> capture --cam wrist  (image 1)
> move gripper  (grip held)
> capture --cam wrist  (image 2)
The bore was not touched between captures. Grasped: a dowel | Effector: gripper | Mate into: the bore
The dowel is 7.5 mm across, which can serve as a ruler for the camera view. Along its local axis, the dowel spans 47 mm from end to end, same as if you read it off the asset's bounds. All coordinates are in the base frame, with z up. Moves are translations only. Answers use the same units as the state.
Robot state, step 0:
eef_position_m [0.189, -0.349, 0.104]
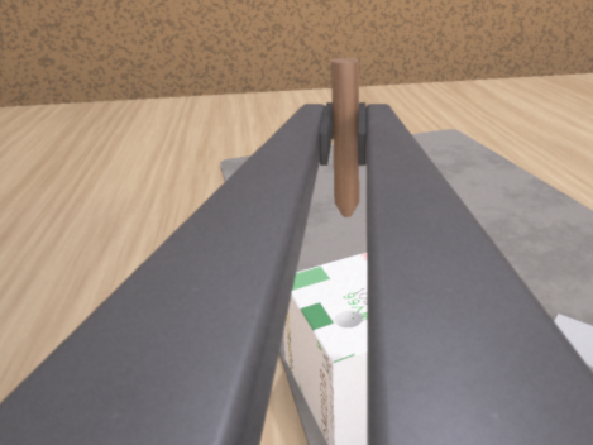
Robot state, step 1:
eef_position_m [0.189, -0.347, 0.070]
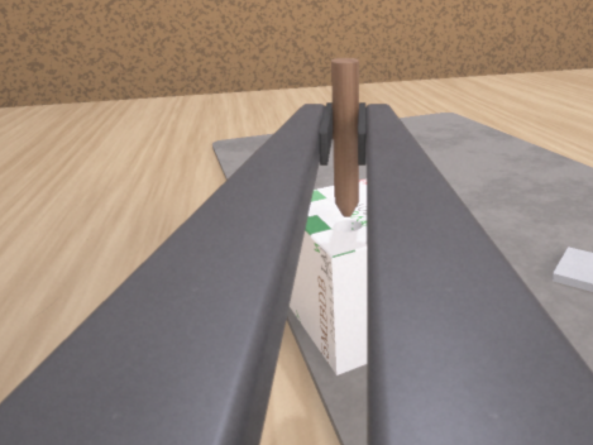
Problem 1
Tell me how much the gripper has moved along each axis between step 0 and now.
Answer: [0.000, 0.002, -0.034]
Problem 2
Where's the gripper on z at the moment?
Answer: 0.070 m
